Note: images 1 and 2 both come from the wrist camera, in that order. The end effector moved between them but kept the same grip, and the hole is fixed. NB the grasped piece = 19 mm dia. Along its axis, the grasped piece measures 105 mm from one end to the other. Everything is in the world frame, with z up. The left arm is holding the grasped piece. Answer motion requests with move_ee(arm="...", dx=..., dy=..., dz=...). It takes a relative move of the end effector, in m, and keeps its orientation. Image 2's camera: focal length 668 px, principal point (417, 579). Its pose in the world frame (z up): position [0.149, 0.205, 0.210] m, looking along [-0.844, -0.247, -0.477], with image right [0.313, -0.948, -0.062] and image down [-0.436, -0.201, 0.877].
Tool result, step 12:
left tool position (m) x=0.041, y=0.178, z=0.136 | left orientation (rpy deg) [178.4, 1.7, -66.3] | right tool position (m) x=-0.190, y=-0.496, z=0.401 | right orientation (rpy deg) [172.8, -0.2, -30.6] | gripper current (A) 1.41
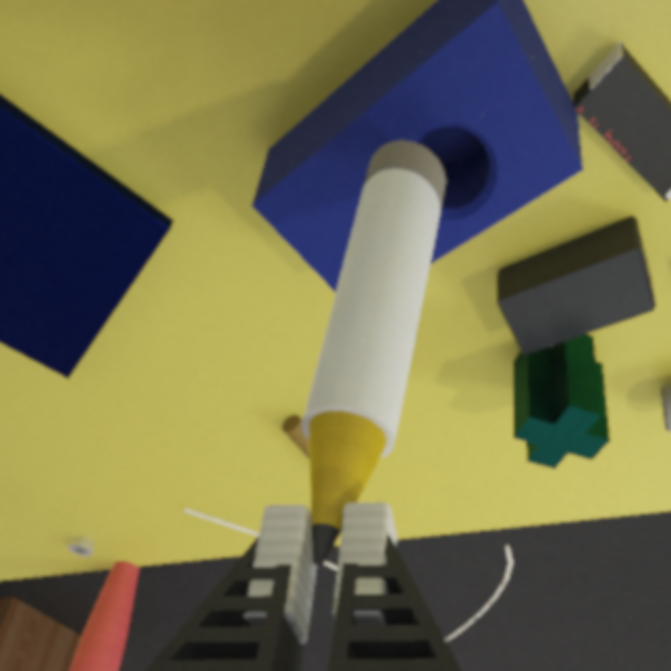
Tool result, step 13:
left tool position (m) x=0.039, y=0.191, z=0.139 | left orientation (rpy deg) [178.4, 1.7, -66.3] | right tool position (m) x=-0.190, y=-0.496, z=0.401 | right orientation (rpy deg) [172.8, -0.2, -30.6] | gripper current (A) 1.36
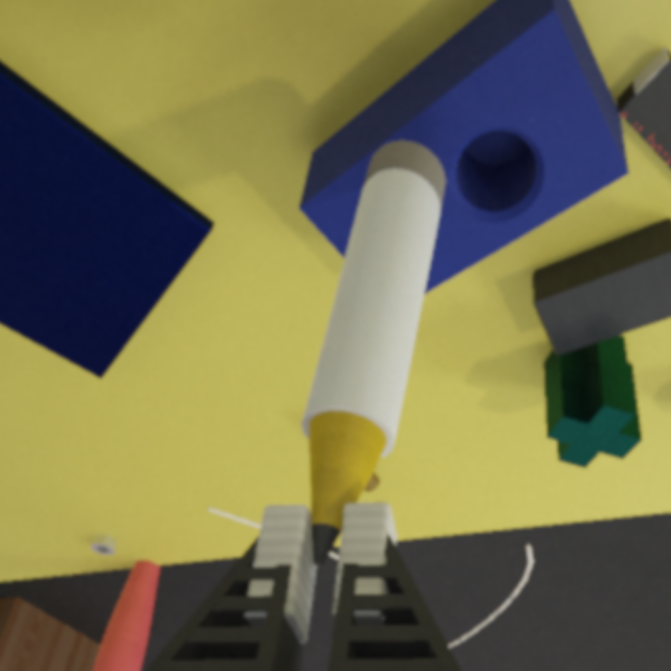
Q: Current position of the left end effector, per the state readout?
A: x=0.039, y=0.191, z=0.139
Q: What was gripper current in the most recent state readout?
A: 1.36 A
